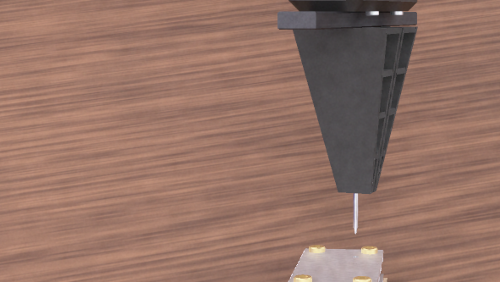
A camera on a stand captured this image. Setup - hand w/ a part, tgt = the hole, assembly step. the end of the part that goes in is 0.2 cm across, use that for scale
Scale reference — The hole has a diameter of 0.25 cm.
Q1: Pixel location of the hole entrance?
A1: [355, 256]
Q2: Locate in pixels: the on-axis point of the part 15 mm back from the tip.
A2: [355, 195]
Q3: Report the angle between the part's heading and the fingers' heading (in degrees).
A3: 0.0 deg
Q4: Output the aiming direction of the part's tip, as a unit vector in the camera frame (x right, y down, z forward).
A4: [0.00, 1.00, 0.06]
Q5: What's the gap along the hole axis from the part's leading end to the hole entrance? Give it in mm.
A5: 9.1 mm
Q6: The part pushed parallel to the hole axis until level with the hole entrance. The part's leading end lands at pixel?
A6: [355, 257]
